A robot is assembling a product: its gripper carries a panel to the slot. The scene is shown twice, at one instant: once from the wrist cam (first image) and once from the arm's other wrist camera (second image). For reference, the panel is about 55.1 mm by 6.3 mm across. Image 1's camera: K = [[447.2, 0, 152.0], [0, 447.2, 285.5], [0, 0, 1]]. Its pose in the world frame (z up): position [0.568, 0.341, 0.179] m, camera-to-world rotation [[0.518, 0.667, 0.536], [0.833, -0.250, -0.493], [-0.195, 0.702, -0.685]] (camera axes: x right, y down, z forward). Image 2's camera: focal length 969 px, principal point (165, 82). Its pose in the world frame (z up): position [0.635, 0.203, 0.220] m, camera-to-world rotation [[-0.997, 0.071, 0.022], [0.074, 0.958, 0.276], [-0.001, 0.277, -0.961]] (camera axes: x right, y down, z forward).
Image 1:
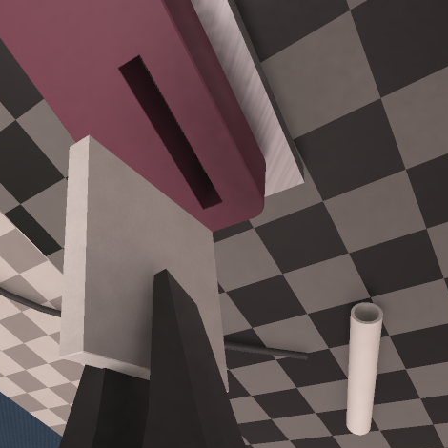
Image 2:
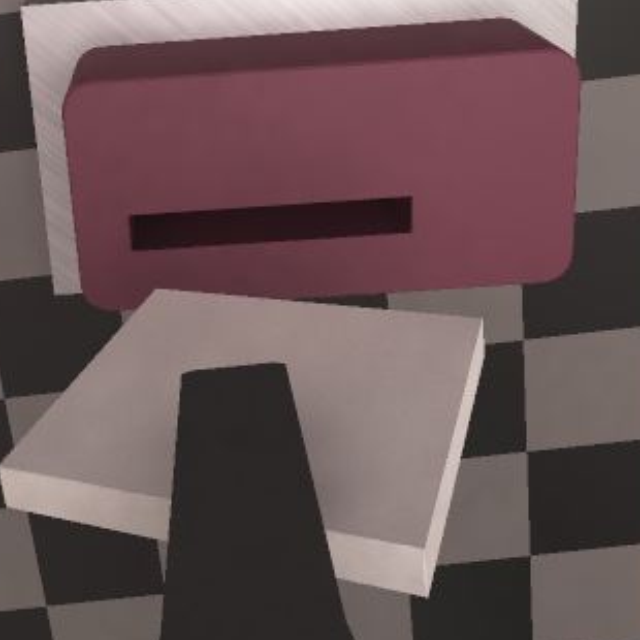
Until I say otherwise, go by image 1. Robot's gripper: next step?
Tilt the panel's back end 18° left and 17° to the near side, pivoting on its leading end. Roll it 3° clockwise, as seen from its back end. Move the panel 1.4 mm right and 2.3 mm to the far side. Then push it straight in.
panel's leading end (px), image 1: (151, 195)
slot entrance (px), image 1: (175, 141)
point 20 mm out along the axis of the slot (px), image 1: (164, 172)
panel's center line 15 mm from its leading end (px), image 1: (153, 243)
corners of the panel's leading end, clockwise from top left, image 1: (69, 146), (89, 134), (212, 231), (195, 237)
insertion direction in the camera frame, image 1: [0.19, -0.70, 0.69]
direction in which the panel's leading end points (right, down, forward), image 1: [-0.04, -0.91, 0.41]
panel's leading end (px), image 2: (309, 318)
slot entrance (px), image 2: (270, 224)
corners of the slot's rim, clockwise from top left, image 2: (128, 216), (412, 196), (412, 233), (131, 251)
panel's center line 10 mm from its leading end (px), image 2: (291, 350)
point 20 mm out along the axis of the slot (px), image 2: (282, 270)
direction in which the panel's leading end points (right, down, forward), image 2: [0.41, -0.28, 0.87]
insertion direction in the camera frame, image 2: [0.00, -0.28, 0.96]
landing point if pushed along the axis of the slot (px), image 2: (283, 227)
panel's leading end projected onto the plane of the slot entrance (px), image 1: (173, 133)

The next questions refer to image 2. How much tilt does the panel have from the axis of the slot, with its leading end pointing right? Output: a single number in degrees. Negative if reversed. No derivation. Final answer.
24
